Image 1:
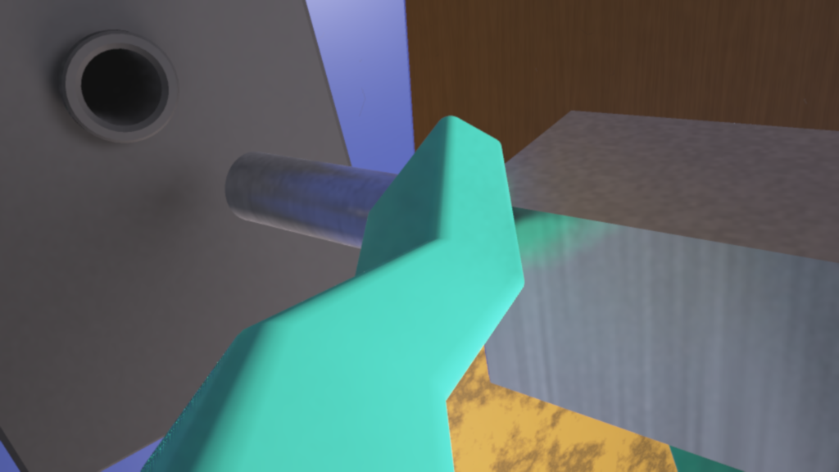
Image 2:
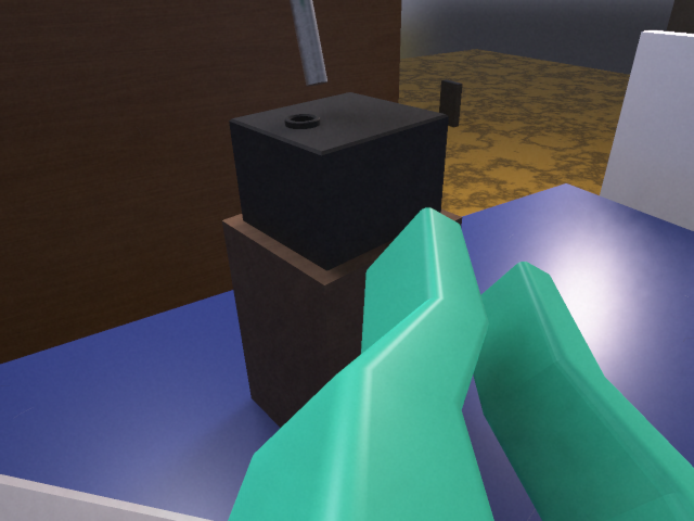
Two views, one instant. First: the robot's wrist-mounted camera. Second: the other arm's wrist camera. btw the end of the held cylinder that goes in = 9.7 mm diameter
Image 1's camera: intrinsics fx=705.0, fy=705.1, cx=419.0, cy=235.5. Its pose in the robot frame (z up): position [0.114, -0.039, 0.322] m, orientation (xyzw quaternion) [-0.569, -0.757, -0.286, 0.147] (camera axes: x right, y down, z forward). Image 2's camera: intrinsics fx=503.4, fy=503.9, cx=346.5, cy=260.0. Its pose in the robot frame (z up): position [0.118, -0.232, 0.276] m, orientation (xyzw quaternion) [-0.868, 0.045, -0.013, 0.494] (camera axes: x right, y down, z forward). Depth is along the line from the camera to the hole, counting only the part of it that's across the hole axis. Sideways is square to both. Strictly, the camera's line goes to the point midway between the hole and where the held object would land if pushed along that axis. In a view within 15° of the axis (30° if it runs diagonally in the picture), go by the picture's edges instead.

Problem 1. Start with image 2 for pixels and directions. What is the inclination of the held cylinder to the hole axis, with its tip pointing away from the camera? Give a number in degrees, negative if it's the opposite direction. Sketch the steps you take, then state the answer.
If it were straight, the held cylinder would be seen about 79° from end-on
It's seen about 96° from end-on
Its tail end leans 96 - 79 = 17° further from the camera, so its tip points nearer to the camera
So: -17

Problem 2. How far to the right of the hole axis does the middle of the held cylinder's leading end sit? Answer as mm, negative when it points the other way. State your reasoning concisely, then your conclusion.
Tip at (317, 84), hole at (302, 117)
Gap along the axis ≈ 9.9 mm
Pushed straight in, it lands at (318, 106)
Its miss has a component of 16.4 px to the right
Scale that way ≈ 2.28 px/mm
Offset = 16.4 / 2.28 = 7.2 mm
So: +7.2

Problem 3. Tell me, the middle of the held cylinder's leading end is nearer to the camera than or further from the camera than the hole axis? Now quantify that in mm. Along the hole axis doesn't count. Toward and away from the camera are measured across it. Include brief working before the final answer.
Image 2: tip at (317, 84), hole at (302, 117)
Image 1: tip at (253, 186), hole at (123, 88)
Let g be the gap along the axis, d the offset away from image 2's camera, and s the offset to the right in image 2
s ≈ 7.2 mm
In image 2 it looks 14.0 mm out along the axis: 0.97 g + 0.26 d = 14.0
In image 1 it looks 20.1 mm out along the axis: 0.21 g + 0.97 d + 0.13 s = 20.1
Solving: g = 9.7 mm, d = 17.7 mm
So: 17.7 mm further

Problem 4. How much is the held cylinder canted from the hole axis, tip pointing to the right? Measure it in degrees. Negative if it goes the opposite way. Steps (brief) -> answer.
Tip at (317, 84)
30 mm back along its center line: (303, 11)
If it were straight, that would be at (313, 8)
The difference has a component of 10.3 px to the left
At about 2.38 px/mm, that's 10.3 / 2.38 = 4.3 mm
Its tail end leans asin(4.3 / 30) = 8° that way, so its tip points to the right
So: +8

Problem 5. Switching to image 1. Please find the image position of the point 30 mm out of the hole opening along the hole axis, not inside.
(187, 117)

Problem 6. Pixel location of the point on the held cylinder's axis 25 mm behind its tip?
(389, 214)

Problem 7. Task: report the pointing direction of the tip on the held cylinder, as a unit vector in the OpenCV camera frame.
[-0.79, -0.18, 0.59]

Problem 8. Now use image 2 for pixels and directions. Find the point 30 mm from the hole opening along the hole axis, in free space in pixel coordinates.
(297, 40)

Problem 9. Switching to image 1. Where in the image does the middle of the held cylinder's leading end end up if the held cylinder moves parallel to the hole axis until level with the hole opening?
(229, 172)

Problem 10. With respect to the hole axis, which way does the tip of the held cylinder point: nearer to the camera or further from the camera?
nearer

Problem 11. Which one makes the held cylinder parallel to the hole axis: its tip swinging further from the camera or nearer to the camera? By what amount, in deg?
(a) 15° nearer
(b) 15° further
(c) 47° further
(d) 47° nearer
b
